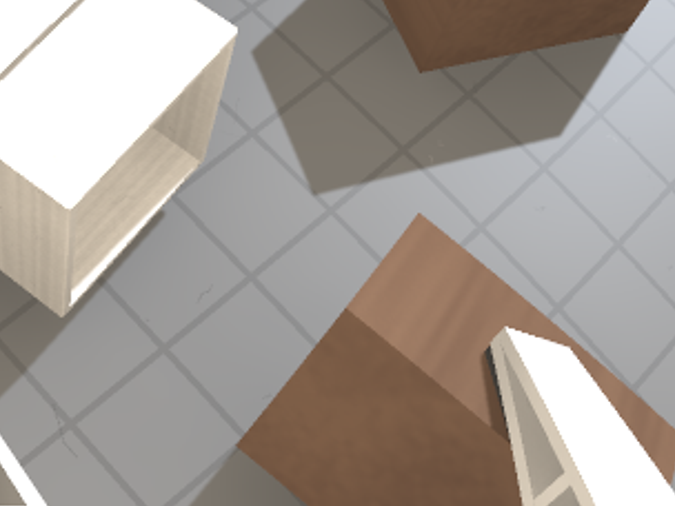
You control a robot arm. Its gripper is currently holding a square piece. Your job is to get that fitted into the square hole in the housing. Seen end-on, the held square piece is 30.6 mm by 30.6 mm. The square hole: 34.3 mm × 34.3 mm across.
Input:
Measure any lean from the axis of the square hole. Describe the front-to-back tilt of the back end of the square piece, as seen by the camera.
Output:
Leaning away from the camera
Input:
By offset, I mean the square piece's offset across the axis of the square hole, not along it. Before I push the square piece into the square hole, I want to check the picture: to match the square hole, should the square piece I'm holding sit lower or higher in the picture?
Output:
higher
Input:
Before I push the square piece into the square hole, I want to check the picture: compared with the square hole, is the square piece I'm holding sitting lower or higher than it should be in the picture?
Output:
lower
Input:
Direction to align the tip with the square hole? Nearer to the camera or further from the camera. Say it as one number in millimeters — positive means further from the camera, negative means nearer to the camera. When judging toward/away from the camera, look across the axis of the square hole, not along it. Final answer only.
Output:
0.5
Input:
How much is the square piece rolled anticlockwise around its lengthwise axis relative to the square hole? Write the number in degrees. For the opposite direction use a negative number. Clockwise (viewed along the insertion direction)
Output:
-28
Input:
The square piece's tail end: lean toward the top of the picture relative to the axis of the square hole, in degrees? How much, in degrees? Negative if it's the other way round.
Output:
-1
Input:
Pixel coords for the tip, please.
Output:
(329, 327)
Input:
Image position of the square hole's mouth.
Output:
(146, 181)
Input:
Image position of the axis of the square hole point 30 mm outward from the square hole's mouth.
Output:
(310, 303)
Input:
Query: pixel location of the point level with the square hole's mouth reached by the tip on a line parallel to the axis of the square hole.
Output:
(141, 186)
